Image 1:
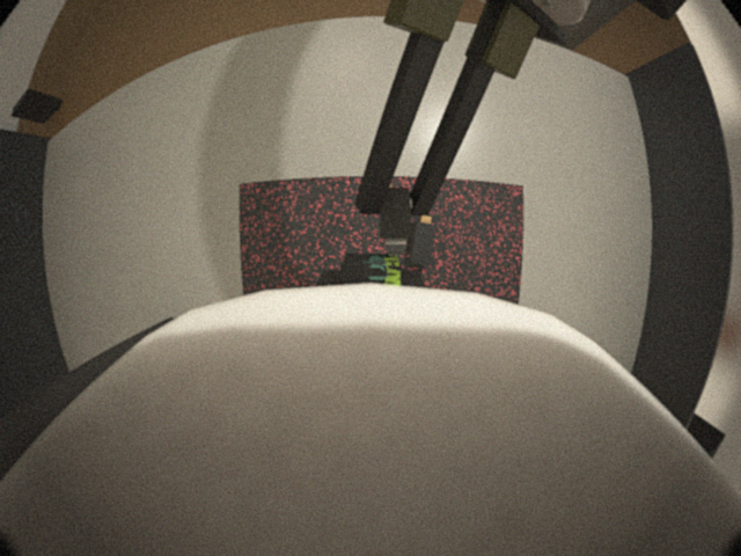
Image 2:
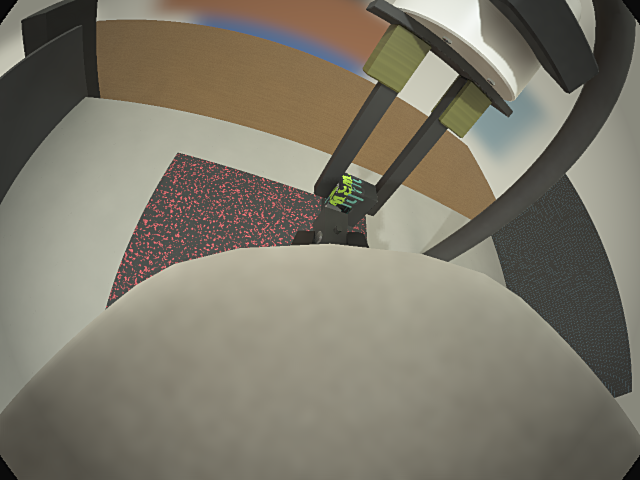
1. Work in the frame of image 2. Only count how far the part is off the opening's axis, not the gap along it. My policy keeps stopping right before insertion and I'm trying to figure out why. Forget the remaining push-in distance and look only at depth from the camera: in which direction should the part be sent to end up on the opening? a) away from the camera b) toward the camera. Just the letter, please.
a
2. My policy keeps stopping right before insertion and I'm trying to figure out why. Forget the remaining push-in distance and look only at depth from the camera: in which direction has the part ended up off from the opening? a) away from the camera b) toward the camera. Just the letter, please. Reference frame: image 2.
b
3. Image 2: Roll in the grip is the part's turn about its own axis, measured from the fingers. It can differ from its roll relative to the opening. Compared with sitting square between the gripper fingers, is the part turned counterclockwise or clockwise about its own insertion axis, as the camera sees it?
Clockwise
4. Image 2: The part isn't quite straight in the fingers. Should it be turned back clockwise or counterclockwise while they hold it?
It should be turned back counterclockwise, 26 degrees.
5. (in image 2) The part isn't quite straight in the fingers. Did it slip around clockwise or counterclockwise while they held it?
It slipped around clockwise, 26 degrees.
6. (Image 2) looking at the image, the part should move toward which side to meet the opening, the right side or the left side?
the right side
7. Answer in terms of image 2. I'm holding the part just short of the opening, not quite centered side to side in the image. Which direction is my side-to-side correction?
Rightward.
